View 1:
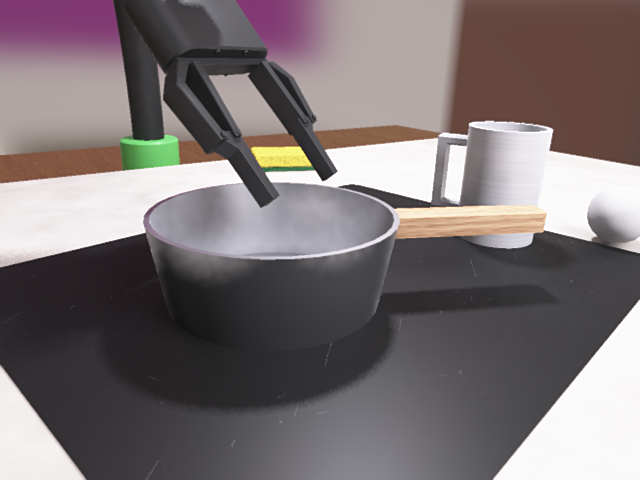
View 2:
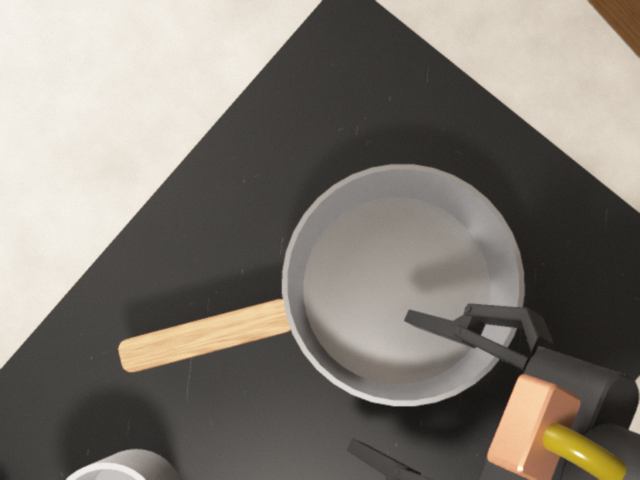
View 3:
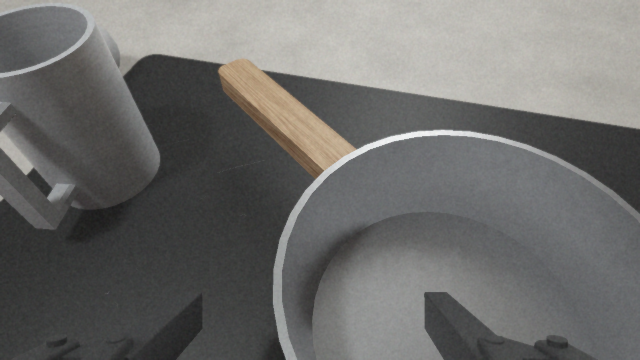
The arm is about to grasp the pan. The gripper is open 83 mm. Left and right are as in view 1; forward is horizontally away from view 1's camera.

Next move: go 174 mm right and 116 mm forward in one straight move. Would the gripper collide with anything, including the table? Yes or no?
Yes
